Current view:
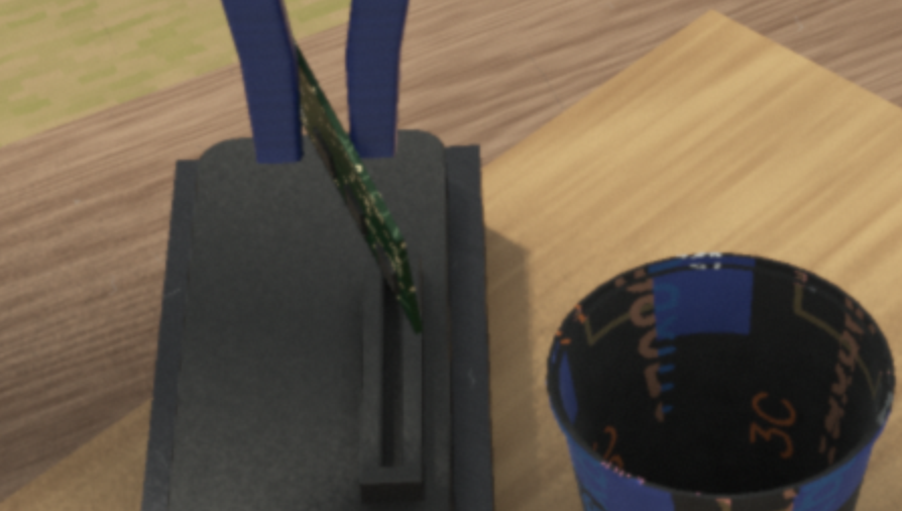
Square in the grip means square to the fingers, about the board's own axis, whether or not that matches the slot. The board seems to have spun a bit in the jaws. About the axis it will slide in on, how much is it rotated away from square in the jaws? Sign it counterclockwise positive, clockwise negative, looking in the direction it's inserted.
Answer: 24°
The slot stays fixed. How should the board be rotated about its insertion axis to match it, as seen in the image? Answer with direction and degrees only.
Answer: clockwise 24 degrees
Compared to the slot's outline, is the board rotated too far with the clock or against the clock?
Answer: against
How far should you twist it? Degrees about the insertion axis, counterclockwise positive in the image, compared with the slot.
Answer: -24
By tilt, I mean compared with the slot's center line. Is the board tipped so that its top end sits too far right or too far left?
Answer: left
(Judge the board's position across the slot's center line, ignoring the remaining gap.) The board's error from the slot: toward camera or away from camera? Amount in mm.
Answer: Away from camera, 4 mm.
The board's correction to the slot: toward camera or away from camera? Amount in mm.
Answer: Toward camera, 4 mm.
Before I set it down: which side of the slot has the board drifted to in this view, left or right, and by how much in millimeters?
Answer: Left, 3 millimeters
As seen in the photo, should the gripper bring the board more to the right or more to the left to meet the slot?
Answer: It should bring it more to the right.
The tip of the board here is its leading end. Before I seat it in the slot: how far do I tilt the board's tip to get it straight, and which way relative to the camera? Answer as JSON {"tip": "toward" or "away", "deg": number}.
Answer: {"tip": "toward", "deg": 21}
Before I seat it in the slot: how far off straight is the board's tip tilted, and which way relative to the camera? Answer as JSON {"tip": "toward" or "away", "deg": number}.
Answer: {"tip": "away", "deg": 21}
